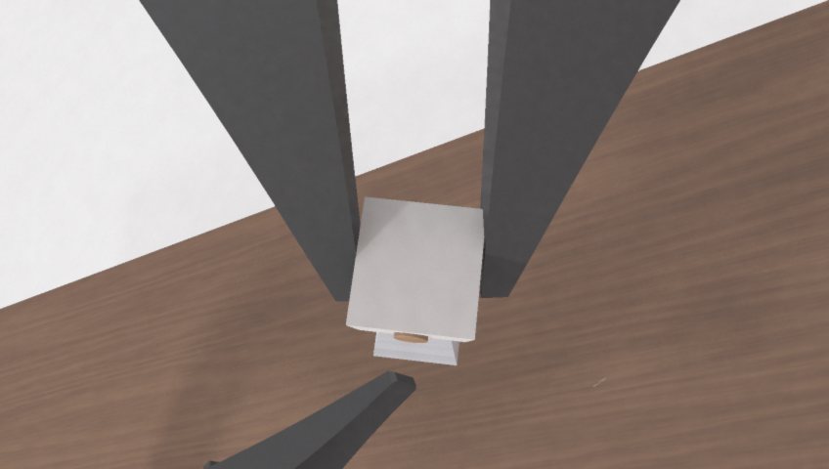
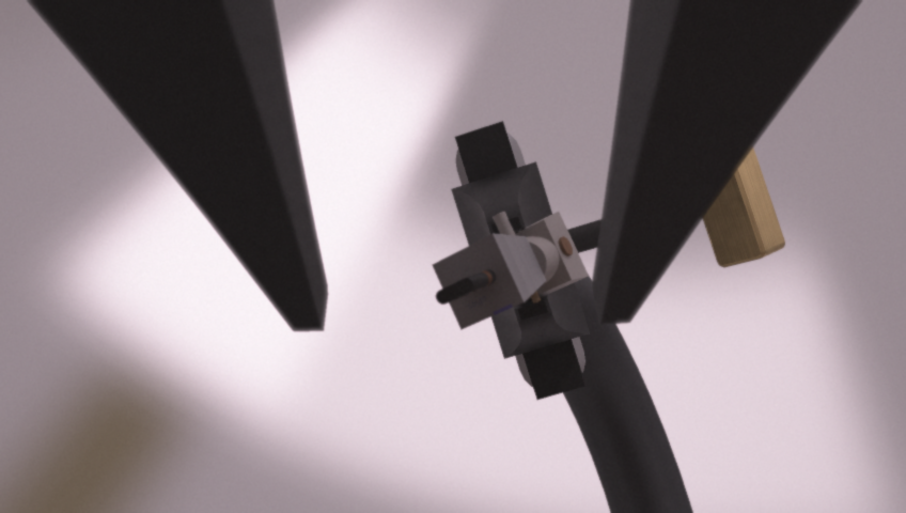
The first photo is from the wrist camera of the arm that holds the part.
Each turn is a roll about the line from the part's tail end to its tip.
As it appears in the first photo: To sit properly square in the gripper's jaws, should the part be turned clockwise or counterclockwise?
Counterclockwise

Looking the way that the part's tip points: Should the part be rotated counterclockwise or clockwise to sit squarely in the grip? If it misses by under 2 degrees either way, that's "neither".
Counterclockwise
